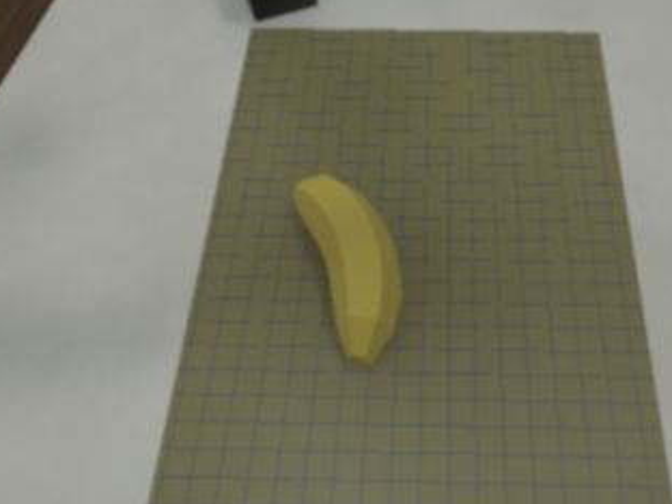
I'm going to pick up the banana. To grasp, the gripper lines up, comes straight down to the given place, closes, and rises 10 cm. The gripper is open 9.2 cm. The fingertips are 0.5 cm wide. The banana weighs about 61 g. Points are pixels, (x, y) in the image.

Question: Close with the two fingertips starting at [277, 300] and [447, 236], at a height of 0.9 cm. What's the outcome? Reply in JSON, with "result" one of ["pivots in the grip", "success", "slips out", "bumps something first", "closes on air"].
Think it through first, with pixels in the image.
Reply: Way in: clear.
The fingers overlap it by 2.1 cm from their tips.
Width at the pads: 3.4 cm
Once gripped, the pads press on it head-on.
Weight: about 61 g
Center of mass: [351, 252], 0.9 cm horizontally from the middle of where it's gripped
The pads can hold that.
Answer: {"result": "success"}
